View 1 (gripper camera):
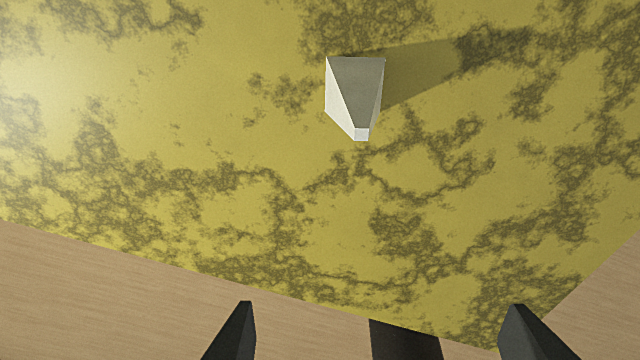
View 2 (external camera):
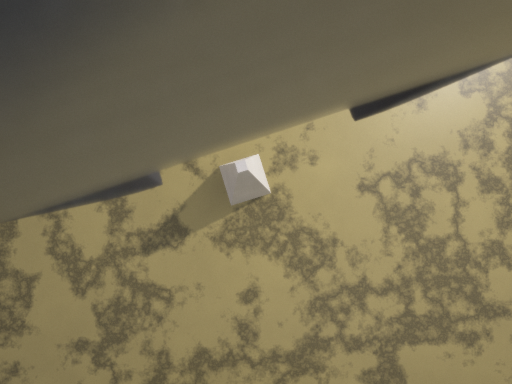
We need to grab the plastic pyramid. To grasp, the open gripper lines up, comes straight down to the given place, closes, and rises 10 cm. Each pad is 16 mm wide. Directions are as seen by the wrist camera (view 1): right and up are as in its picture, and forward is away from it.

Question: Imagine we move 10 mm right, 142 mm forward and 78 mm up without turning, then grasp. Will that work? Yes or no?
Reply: Yes

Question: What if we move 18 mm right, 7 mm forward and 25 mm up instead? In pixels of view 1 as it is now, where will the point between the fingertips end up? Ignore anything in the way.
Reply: (438, 225)

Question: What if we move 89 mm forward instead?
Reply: (352, 257)
